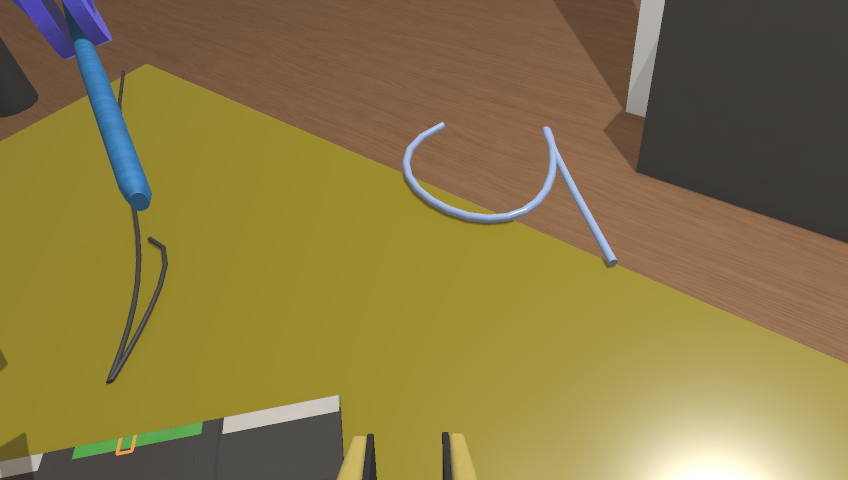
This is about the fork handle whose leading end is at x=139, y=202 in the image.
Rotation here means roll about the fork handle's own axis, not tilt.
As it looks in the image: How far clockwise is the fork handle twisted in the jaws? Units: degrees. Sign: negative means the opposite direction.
8
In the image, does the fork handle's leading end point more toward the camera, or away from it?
Toward
